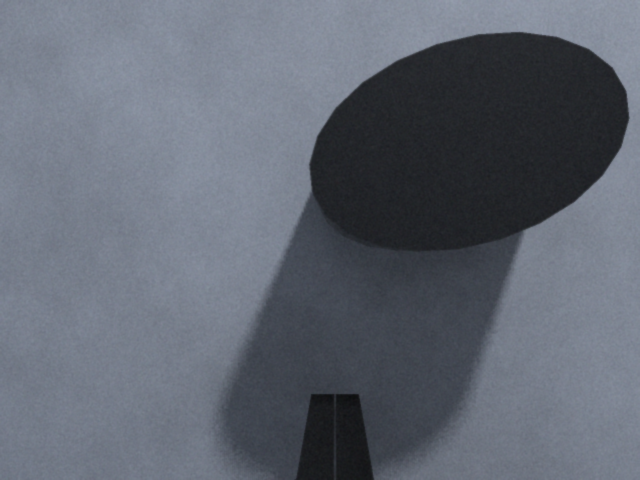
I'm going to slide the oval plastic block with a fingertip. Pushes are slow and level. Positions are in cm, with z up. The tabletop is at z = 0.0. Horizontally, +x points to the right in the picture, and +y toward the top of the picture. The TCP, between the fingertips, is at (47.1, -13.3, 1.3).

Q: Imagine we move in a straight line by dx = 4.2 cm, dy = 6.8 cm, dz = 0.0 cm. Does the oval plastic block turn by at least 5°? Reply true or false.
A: true

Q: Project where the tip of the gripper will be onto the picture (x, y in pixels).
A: (494, 154)

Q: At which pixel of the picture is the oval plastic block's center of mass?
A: (447, 158)

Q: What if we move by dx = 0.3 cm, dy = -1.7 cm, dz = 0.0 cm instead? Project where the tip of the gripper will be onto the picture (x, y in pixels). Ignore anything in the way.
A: (347, 476)

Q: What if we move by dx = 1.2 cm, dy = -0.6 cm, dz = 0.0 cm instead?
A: (381, 434)
